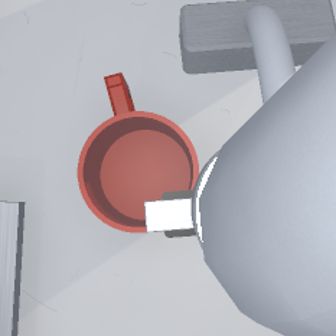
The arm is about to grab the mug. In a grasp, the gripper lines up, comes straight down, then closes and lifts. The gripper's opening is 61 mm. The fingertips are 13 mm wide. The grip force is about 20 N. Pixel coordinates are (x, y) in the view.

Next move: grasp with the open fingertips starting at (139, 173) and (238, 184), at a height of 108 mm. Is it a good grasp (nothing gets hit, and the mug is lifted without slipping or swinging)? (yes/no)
no
